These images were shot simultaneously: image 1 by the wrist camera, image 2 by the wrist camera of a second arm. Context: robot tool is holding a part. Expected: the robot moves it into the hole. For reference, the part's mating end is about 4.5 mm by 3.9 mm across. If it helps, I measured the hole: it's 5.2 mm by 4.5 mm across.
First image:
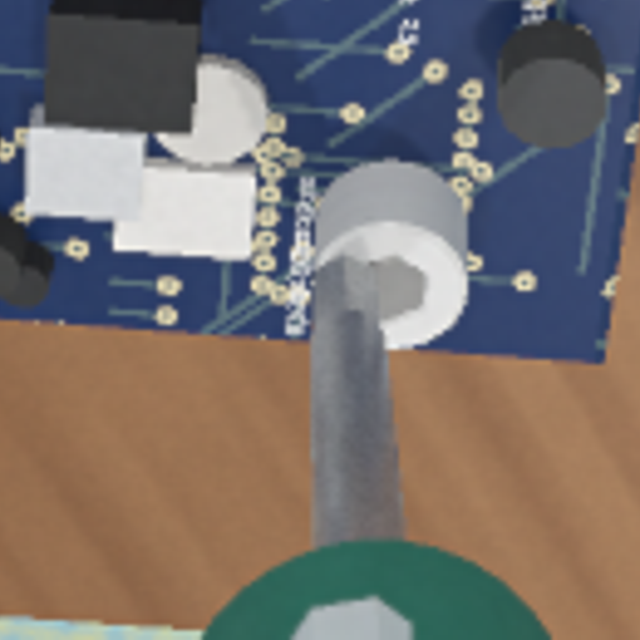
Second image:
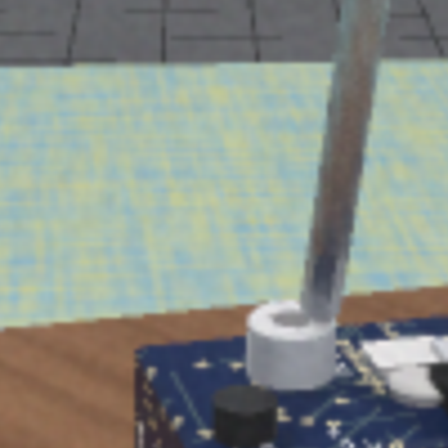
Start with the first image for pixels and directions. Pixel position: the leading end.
[344, 287]
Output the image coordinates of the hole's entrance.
[389, 290]
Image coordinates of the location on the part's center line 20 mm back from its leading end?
[352, 416]
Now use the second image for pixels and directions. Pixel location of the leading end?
[319, 310]
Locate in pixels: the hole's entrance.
[292, 317]
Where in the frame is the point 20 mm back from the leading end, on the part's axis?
[340, 172]
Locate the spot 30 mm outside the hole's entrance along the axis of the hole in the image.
[299, 55]
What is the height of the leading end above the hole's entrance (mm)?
0.8
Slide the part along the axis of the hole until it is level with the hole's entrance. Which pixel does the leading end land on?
[319, 317]
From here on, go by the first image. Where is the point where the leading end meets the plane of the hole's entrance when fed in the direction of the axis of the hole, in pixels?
[344, 278]
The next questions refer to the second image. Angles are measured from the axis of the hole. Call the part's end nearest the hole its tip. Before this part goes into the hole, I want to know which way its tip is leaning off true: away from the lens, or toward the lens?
Away from the lens
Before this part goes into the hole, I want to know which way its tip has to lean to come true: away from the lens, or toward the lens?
Toward the lens
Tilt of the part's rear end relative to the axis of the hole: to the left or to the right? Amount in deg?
5° right
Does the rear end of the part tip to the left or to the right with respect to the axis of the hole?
Right
